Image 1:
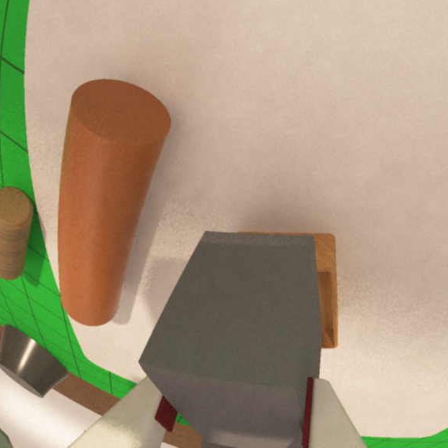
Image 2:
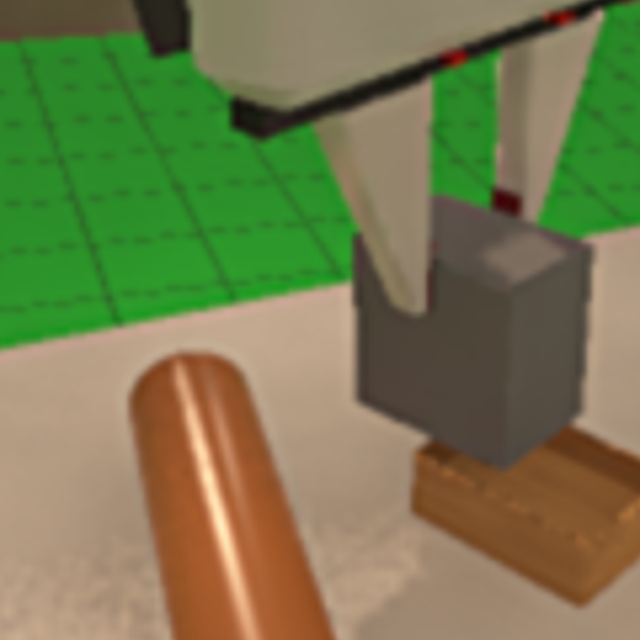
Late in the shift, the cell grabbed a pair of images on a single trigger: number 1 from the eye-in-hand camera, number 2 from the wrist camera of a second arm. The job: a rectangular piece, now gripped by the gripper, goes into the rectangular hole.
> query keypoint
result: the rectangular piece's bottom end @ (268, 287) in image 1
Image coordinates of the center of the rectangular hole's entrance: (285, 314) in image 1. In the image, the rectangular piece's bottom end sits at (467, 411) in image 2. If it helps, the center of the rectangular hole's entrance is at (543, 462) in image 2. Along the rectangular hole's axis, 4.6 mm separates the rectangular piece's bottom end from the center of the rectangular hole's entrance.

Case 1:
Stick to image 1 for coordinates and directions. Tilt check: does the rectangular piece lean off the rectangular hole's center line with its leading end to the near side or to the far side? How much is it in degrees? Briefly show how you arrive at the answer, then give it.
Leading end at (268, 287)
30 mm back along its center line: (247, 380)
If it were straight, that would be at (250, 383)
The difference has a component of 2.3 px to the near side
At about 1.66 px/mm, that's 2.3 / 1.66 = 1.4 mm
Its rear end leans asin(1.4 / 30) = 3° that way, so its leading end points to the far side
Final answer: 3° to the far side

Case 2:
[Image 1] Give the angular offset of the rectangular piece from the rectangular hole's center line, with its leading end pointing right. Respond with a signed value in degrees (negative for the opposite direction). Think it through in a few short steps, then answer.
Leading end at (268, 287)
30 mm back along its center line: (247, 380)
If it were straight, that would be at (250, 383)
The difference has a component of 3.9 px left
At about 4.51 px/mm, that's 3.9 / 4.51 = 0.9 mm
Its rear end leans asin(0.9 / 30) = 2° that way, so its leading end points right
Final answer: 2

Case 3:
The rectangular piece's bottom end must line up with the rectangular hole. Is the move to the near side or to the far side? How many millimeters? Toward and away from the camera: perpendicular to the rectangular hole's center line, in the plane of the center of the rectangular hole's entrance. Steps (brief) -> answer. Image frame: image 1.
Image 1: leading end at (268, 287), rectangular hole at (285, 314)
Image 2: leading end at (467, 411), rectangular hole at (543, 462)
Let g be the gap along the axis, d the offset away from image 1's camera, and s the offset to the right in image 1
s ≈ -6.2 mm
In image 1 it looks -6.8 mm out along the axis: 0.82 g + 0.58 d + 0.02 s = -6.8
In image 2 it looks 8.5 mm out along the axis: 0.82 g - 0.4 d + 0.41 s = 8.5
Solving: g = 4.6 mm, d = -18.1 mm
Final answer: 18.1 mm to the far side

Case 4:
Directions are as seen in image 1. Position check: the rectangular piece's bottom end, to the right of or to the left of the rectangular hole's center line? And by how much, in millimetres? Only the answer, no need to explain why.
6.2 mm left

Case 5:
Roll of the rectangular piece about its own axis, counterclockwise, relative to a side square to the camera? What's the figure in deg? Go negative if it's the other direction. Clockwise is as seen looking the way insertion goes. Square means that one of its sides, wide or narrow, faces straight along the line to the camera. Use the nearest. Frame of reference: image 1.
18
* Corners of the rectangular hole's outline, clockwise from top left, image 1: (225, 268), (330, 271), (334, 347), (252, 344)
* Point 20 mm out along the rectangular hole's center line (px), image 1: (278, 367)
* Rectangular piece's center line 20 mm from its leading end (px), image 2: (469, 329)
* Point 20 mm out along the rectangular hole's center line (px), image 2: (553, 381)
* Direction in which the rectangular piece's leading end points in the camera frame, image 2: [0.00, 0.91, 0.42]
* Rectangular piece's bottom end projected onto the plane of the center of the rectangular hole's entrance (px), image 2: (466, 428)
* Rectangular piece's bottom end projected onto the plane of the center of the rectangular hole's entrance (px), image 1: (271, 275)

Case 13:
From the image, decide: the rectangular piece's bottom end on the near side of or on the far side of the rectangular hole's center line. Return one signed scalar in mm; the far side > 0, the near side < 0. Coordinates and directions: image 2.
8.9

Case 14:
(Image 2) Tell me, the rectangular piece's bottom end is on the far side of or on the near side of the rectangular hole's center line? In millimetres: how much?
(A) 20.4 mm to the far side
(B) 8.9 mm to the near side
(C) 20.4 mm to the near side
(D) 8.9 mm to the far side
D
